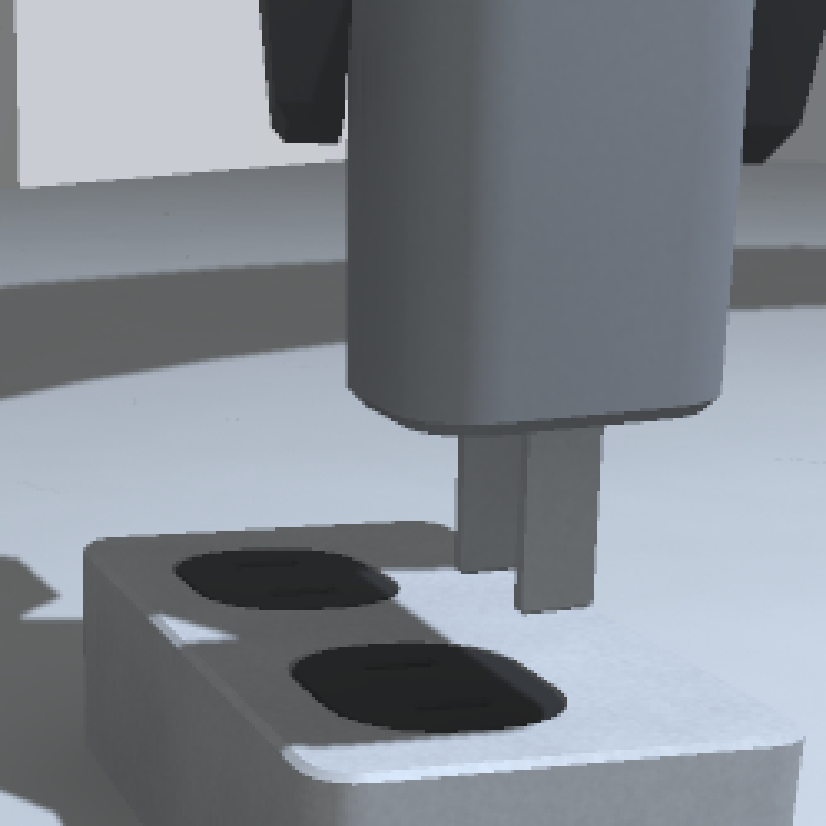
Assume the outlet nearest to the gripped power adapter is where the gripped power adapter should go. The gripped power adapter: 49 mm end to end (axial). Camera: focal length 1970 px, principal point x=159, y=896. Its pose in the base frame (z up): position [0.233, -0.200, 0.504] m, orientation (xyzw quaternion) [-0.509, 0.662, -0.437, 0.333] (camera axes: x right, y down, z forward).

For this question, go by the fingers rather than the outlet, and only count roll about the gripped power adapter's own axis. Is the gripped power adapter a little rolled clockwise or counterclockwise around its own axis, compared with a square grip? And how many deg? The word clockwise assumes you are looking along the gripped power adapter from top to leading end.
Counterclockwise, 17°

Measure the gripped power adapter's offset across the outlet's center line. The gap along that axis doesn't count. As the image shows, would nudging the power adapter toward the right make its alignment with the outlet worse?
Yes

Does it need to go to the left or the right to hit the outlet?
left

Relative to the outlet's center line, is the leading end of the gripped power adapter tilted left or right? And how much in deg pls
Right, 2°

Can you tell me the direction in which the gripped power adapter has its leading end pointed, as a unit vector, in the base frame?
[0.02, -0.05, -1.00]

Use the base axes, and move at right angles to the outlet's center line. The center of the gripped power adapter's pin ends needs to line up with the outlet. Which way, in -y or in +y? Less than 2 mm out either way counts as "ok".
+y

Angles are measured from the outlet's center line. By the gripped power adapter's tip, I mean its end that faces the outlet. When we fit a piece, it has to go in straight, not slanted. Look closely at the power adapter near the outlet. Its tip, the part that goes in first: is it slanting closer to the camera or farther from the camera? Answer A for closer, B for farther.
B

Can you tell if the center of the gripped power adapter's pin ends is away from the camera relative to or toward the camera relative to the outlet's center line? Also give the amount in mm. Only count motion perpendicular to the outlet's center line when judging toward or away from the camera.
Toward, 7.9 mm

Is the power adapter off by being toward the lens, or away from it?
Toward the lens, 7.9 mm.

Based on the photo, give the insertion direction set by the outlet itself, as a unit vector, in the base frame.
[0.00, 0.00, -1.00]

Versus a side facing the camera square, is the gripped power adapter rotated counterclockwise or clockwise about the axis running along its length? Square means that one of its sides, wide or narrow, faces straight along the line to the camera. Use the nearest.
Counterclockwise

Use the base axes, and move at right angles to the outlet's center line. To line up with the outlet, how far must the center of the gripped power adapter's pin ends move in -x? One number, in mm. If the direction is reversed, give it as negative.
-10.4

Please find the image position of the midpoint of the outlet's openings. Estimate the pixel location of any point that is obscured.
x=424, y=683

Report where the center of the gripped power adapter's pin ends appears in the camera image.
x=521, y=589

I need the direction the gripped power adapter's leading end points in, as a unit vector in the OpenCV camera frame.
[0.04, 0.90, 0.42]

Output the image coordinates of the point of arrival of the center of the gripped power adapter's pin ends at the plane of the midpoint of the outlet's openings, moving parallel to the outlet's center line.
x=511, y=714

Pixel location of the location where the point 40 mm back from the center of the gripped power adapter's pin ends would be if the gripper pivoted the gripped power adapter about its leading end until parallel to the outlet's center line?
x=561, y=79
